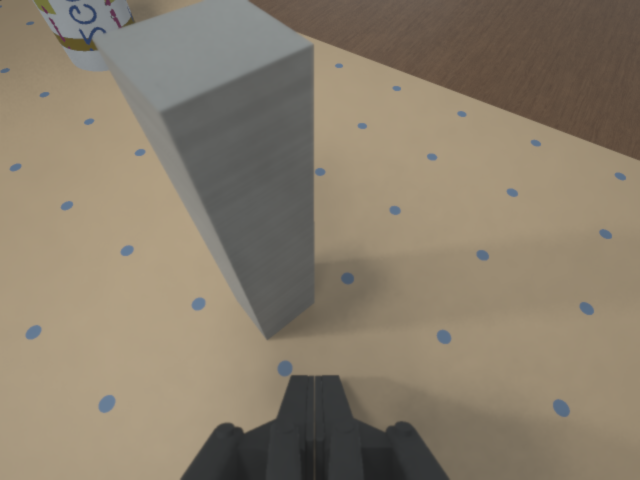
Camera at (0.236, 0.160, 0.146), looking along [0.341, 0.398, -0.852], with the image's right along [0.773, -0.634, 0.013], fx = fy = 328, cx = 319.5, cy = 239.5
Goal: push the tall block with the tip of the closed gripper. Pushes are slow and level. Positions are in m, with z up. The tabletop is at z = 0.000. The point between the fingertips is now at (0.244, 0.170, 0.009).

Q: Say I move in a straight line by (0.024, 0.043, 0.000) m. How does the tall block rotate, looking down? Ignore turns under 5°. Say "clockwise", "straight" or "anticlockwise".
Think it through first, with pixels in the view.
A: The push goes from (314, 398) to (296, 280).
In the view, it goes mostly up.
The center of mass is at (256, 234). Projected to the push's height, it's at (273, 293).
The push's line passes right of the center of mass.
Pushing up, right of the center of mass, turns it counterclockwise.
Answer: anticlockwise

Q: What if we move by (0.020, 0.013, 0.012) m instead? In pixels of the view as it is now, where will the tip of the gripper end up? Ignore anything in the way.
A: (334, 328)

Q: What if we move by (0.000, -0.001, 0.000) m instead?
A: (316, 400)
